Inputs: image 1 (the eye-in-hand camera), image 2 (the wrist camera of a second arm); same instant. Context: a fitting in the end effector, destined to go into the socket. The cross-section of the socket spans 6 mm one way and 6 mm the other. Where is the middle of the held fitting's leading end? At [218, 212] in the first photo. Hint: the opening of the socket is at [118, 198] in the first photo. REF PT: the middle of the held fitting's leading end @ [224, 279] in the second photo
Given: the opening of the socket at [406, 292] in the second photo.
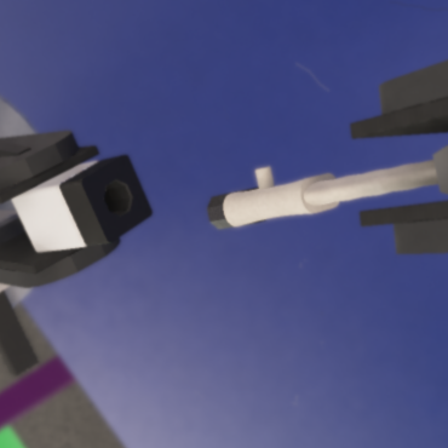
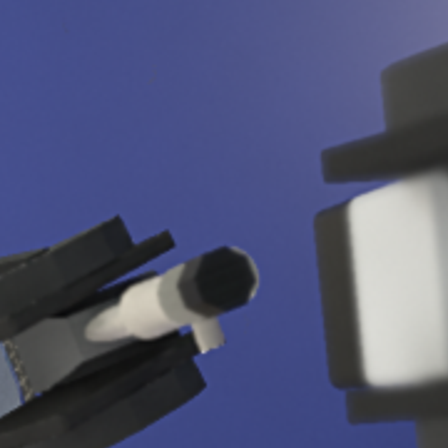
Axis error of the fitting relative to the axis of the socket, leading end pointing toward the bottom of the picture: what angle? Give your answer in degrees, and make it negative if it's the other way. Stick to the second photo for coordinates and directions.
-1.4
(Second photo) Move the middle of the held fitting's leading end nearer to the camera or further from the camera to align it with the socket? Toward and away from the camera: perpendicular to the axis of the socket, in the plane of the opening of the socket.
further
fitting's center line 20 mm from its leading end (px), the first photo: [311, 194]
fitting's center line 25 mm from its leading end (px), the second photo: [159, 305]
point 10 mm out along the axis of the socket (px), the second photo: [360, 302]
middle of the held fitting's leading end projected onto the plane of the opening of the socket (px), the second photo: [332, 246]
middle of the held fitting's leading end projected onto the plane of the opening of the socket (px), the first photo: [107, 228]
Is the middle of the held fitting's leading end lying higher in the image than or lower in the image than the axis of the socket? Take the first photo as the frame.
lower
